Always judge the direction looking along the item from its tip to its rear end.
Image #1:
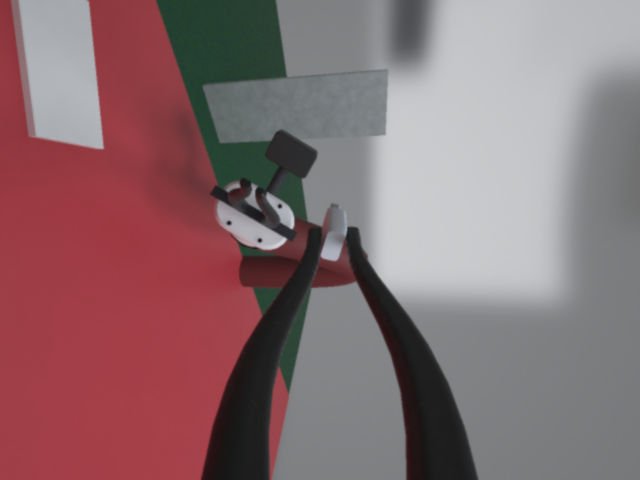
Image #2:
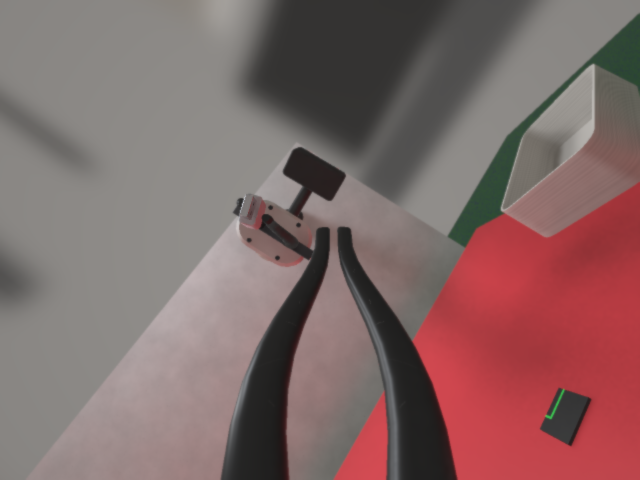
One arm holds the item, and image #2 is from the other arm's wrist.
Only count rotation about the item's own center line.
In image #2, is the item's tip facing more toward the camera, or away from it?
toward
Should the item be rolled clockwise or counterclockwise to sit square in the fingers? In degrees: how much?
16° clockwise
